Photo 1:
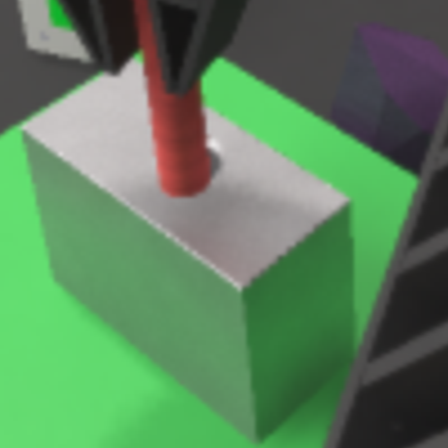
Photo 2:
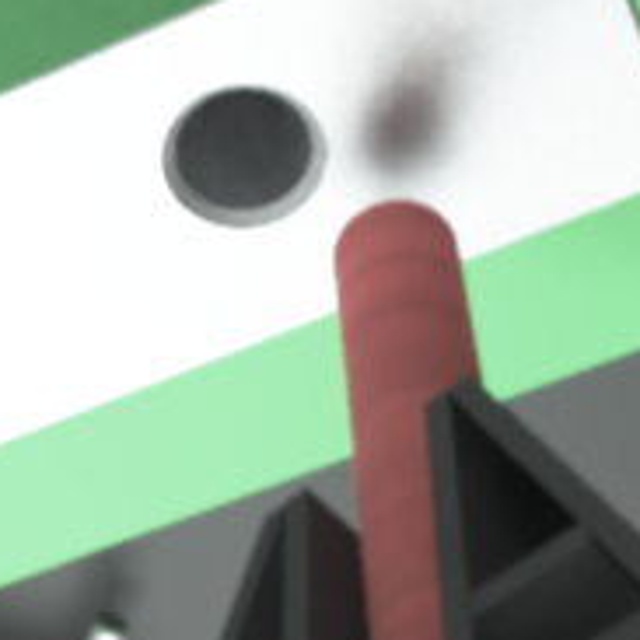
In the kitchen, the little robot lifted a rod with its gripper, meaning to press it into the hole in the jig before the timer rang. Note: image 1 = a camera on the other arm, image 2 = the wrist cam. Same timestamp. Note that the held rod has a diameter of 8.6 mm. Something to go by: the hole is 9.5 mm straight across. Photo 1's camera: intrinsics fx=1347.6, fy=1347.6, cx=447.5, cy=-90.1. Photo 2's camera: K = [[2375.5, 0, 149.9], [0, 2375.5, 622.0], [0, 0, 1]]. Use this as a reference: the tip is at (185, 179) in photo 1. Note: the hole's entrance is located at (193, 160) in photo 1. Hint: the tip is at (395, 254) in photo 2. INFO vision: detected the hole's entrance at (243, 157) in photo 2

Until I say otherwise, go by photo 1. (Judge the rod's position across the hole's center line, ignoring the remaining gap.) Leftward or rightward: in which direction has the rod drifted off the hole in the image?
Leftward
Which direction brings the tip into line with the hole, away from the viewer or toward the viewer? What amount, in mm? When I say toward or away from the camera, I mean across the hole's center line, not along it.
away, 10.6 mm
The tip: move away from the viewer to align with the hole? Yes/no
yes
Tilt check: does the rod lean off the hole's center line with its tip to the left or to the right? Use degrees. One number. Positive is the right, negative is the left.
0
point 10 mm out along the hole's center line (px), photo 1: (188, 118)
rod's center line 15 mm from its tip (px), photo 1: (177, 112)
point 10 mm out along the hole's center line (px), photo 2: (248, 236)
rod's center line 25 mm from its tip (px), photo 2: (428, 483)
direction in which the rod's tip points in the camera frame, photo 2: [0.00, -0.66, 0.75]
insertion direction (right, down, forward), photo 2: [0.00, -0.66, 0.75]
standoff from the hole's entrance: 6.2 mm
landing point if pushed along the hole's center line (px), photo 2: (388, 206)
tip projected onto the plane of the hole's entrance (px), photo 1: (188, 205)
